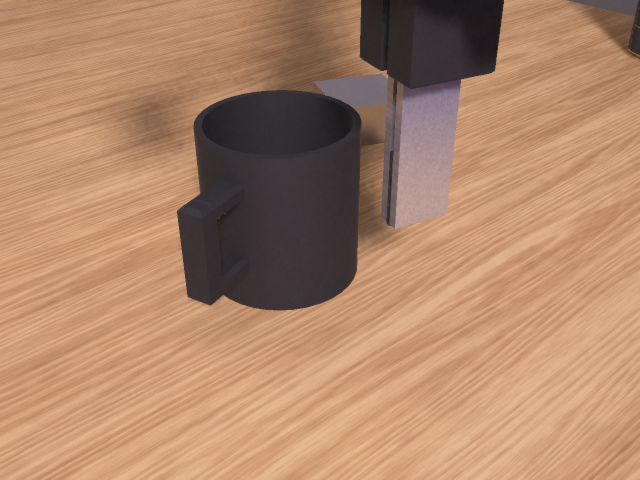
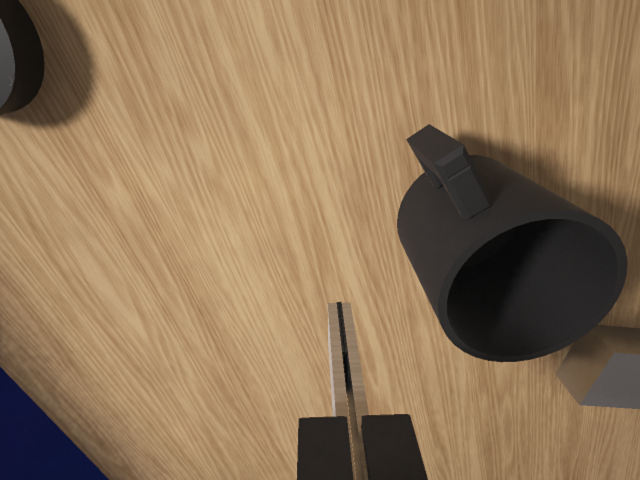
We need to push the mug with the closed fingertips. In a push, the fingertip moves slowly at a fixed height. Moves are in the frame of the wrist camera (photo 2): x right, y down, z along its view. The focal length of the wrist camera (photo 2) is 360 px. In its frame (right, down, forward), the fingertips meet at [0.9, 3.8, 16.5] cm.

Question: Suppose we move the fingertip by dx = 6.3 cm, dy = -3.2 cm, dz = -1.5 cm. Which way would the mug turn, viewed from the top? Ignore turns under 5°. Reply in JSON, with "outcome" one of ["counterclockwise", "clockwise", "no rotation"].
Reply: {"outcome": "clockwise"}

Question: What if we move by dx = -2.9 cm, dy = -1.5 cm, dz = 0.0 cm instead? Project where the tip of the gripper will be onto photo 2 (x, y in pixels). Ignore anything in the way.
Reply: [275, 288]

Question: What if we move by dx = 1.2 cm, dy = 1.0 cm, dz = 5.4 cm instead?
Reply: [354, 317]

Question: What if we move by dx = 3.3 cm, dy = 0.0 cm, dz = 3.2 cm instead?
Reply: [395, 308]

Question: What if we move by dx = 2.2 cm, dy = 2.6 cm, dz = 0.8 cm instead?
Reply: [383, 371]

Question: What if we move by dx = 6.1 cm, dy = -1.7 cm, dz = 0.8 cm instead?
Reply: [463, 283]

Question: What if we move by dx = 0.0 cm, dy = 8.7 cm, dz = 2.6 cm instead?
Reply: [336, 475]

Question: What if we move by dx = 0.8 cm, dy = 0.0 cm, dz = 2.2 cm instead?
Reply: [352, 312]
